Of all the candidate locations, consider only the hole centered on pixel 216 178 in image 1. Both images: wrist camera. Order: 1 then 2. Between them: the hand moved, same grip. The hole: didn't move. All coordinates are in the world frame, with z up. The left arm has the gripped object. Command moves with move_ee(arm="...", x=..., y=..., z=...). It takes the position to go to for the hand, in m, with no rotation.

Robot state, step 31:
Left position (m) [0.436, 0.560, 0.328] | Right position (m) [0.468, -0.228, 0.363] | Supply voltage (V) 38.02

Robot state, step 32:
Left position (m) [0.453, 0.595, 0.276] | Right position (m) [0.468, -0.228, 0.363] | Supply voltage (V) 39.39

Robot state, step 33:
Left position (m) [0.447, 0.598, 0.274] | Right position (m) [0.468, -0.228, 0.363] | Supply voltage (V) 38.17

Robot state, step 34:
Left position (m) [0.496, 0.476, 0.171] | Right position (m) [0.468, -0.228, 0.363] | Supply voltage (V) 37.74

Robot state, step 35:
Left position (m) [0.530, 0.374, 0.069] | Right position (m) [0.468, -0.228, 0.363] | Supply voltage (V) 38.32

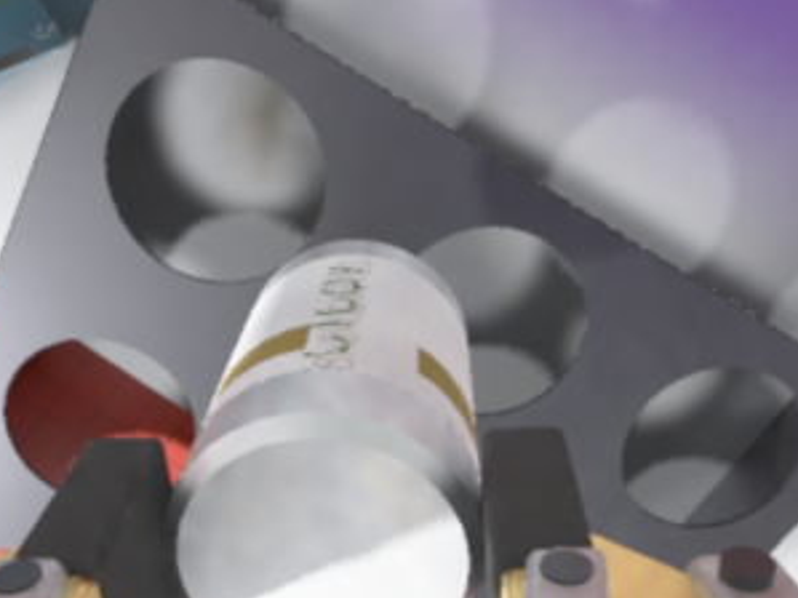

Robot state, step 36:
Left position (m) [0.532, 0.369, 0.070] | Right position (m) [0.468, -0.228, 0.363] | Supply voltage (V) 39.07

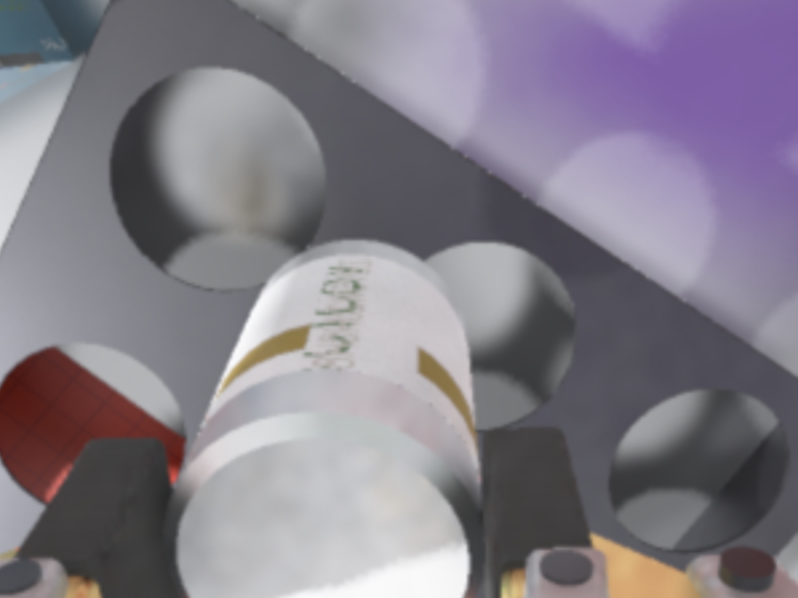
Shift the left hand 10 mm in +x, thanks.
move_ee(arm="left", x=0.542, y=0.369, z=0.070)
